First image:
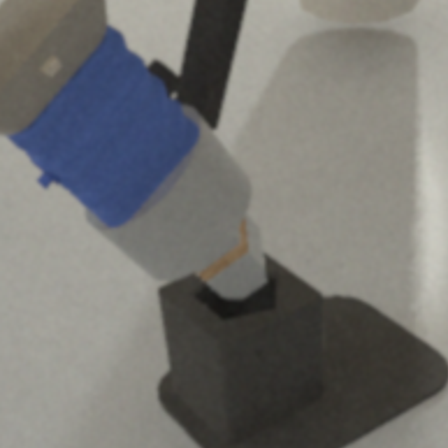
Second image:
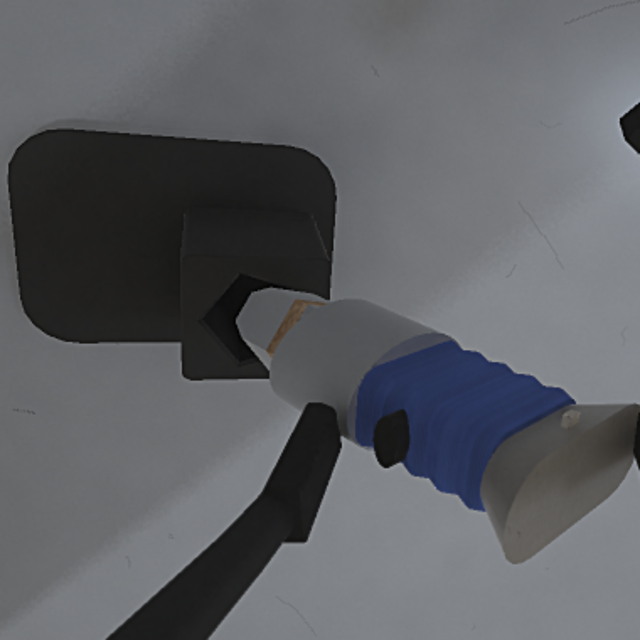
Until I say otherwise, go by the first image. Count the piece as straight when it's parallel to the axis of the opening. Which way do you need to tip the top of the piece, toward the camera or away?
away

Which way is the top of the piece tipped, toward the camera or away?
toward

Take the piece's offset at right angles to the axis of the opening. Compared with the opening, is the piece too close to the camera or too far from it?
Too close

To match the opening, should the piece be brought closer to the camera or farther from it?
Farther

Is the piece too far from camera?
No

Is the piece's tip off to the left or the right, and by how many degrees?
The right, 26°

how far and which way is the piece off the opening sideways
2 mm right

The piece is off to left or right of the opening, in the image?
Right
